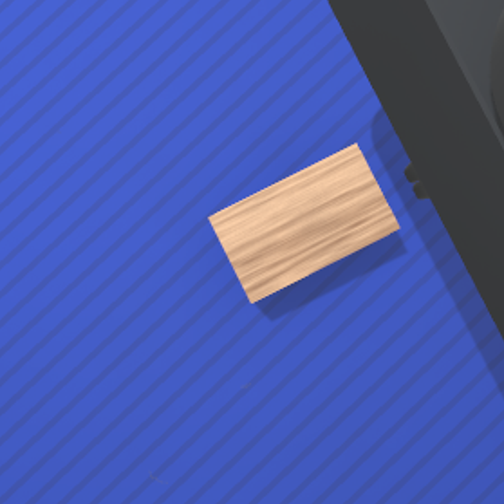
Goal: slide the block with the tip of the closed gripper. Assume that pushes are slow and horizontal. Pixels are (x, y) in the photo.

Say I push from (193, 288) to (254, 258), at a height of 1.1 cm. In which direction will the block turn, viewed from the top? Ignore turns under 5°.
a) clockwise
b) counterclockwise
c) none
c
